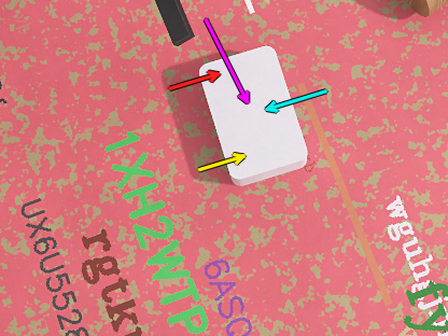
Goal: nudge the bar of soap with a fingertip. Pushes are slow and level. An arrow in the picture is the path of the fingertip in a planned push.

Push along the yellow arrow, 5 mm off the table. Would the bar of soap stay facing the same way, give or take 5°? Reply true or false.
false

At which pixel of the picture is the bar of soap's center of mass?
[253, 116]

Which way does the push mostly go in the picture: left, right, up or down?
right
